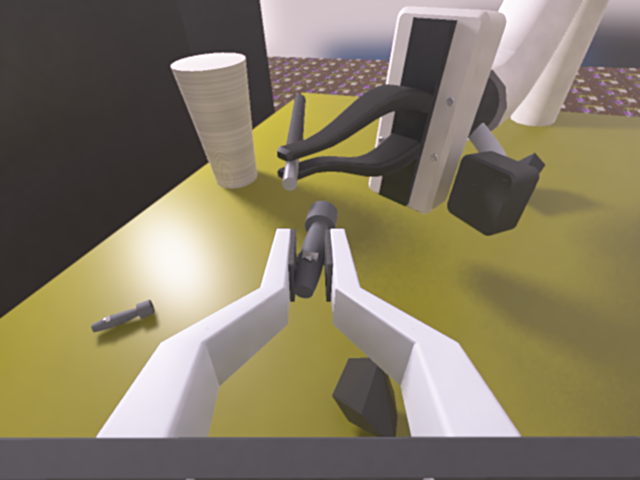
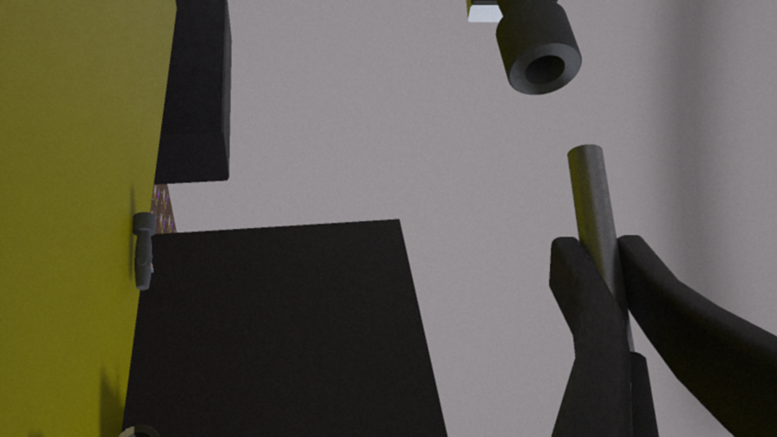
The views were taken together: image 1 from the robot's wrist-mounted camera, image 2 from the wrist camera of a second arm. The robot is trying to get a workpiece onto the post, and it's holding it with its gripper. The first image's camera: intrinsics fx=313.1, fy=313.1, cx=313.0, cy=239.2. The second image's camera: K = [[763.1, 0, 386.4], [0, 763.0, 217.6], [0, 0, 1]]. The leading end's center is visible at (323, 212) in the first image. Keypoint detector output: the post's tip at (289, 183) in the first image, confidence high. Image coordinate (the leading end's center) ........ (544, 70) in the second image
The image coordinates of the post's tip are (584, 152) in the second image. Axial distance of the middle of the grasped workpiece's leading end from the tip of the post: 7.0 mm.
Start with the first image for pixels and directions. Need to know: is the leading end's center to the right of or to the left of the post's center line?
right

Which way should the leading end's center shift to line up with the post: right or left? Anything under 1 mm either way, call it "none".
left

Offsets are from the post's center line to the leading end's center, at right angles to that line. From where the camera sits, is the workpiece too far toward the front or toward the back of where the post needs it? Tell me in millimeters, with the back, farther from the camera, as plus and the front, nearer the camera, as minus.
+9 mm

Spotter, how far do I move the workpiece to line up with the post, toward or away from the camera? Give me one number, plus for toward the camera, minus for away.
+9 mm

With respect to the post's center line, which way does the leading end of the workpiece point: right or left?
right

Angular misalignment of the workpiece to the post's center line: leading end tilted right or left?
right

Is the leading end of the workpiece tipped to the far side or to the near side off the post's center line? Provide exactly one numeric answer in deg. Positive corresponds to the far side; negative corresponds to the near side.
-5

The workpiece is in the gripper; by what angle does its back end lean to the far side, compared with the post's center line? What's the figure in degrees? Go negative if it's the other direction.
5

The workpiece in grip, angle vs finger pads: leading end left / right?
right

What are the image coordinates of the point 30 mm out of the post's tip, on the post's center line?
(284, 226)

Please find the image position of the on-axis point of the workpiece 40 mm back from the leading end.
(303, 289)

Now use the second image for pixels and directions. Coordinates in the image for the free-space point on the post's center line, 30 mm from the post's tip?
(563, 8)

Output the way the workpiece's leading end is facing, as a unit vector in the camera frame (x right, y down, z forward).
[0.11, 0.82, -0.56]

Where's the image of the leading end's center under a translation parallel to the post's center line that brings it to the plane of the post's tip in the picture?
(550, 109)

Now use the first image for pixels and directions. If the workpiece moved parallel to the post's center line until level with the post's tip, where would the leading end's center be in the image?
(323, 203)

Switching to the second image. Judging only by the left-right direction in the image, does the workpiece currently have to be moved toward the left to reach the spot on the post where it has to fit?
No

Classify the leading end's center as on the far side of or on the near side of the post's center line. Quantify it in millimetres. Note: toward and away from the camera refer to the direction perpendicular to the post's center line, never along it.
near side, 16 mm
